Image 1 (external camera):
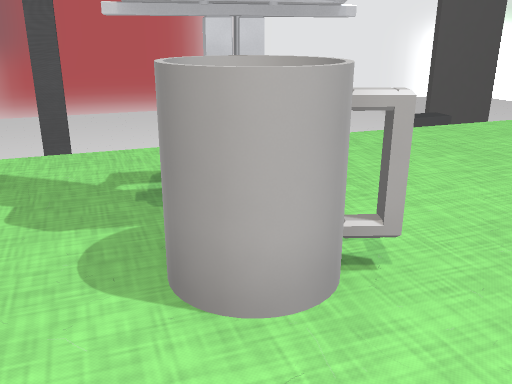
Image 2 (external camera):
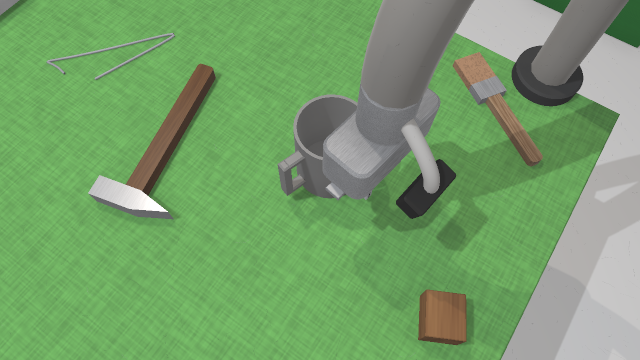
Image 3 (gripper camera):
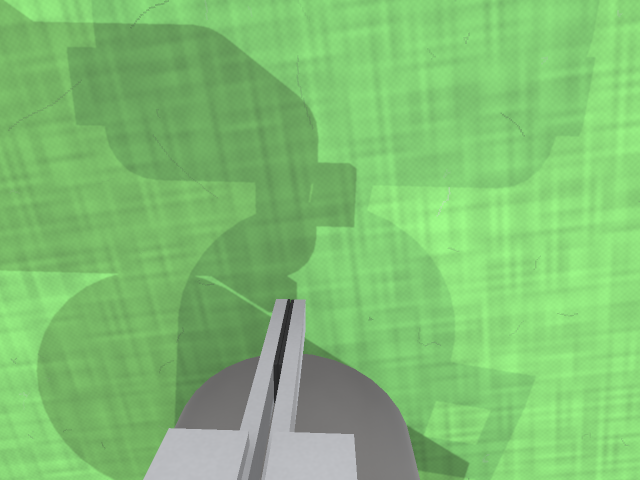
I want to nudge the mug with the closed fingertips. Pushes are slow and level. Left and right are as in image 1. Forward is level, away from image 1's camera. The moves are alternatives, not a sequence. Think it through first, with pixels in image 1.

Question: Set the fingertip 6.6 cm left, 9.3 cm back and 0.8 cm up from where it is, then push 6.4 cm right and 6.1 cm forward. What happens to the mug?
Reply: Center of mass: (267, 187)
Path: (63, 277) to (227, 221)
Looking along the push, its line passes 3.3 cm left of the center of mass.
Pushing on the left turns it clockwise.
Answer: It slides, and turns clockwise by about 35° (seen from above).

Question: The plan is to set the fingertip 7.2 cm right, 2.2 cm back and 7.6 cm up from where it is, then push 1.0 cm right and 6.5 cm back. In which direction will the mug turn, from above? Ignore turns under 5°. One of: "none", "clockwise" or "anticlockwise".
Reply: Center of mass: (267, 187)
Path: (375, 88) to (443, 108)
Looking along the push, its line passes 6.0 cm left of the center of mass.
Pushing on the left turns it clockwise.
Answer: clockwise

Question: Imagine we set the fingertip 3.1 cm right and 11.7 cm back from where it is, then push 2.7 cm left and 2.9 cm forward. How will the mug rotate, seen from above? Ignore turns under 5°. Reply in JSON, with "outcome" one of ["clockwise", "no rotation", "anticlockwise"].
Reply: Center of mass: (267, 187)
Path: (306, 329) to (236, 288)
Looking along the push, its line passes 3.1 cm left of the center of mass.
Pushing on the left turns it clockwise.
Answer: {"outcome": "clockwise"}

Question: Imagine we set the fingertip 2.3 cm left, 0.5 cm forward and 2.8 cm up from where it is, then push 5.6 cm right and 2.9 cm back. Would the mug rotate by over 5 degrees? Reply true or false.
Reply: Center of mass: (267, 187)
Path: (196, 165) to (295, 180)
Looking along the push, its line passes 3.7 cm left of the center of mass.
Pushing on the left turns it clockwise.
Answer: true

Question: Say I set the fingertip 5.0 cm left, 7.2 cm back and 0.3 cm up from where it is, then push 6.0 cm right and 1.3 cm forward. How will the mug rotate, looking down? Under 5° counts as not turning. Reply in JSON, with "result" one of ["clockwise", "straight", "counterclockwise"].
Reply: Center of mass: (267, 187)
Path: (119, 264) to (250, 251)
The line of the push goes through the center of mass.
That leaves almost no lever to turn it.
Answer: {"result": "straight"}

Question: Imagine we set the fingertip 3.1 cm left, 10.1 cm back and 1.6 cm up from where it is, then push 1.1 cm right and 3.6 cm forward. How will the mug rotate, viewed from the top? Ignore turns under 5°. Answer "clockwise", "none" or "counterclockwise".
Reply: Center of mass: (267, 187)
Path: (143, 268) to (185, 230)
Looking along the push, its line passes 3.4 cm left of the center of mass.
Pushing on the left turns it clockwise.
Answer: clockwise
